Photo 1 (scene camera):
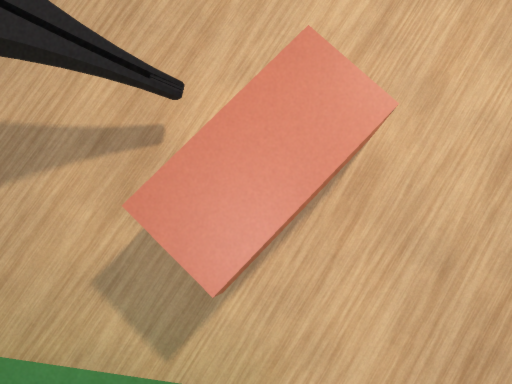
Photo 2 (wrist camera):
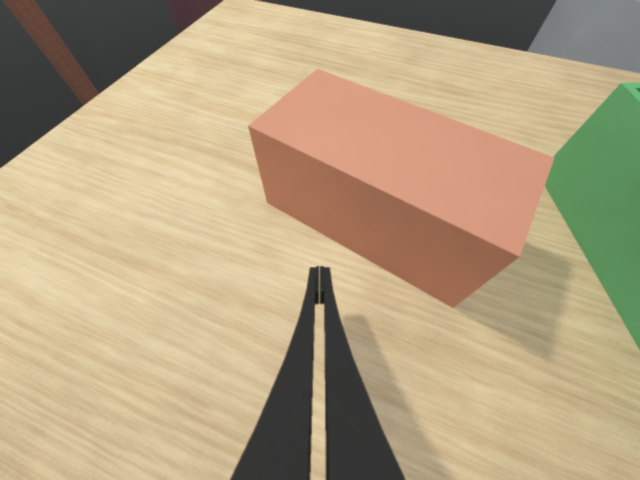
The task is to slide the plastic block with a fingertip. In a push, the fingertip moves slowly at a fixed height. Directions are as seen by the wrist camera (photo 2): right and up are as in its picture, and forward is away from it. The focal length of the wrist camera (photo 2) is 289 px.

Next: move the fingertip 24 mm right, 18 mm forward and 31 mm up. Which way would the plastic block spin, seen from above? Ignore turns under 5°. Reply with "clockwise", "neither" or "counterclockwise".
neither
